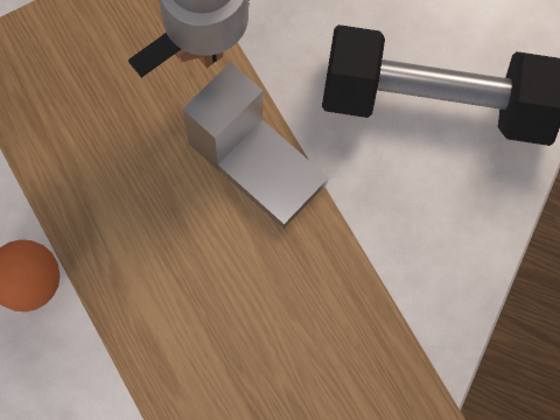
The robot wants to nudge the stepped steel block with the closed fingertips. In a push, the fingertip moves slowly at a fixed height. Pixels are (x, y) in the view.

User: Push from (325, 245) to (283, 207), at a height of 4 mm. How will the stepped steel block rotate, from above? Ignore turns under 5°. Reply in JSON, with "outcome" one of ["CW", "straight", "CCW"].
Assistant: {"outcome": "straight"}
